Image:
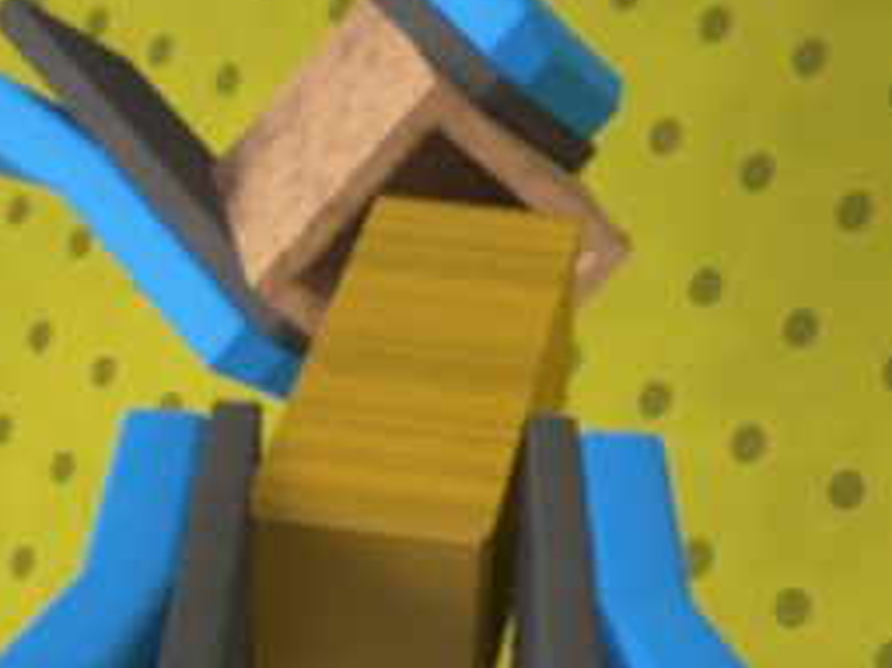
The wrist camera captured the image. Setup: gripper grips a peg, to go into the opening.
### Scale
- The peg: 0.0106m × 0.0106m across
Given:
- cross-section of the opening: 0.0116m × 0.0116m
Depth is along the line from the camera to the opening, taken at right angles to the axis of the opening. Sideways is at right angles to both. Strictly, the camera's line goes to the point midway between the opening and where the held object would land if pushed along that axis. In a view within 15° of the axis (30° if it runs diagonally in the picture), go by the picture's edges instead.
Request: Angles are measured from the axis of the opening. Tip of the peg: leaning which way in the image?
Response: Right
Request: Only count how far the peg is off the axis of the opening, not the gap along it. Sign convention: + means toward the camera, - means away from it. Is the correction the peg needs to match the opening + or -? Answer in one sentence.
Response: The correction is -.
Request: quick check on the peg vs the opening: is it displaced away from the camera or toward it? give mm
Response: toward the camera, 1.6 mm
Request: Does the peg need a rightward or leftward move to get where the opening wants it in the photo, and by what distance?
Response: Leftward, 0.9 mm
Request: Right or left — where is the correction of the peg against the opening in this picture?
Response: Left
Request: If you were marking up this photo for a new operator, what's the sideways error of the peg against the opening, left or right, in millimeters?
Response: Right, 0.9 mm
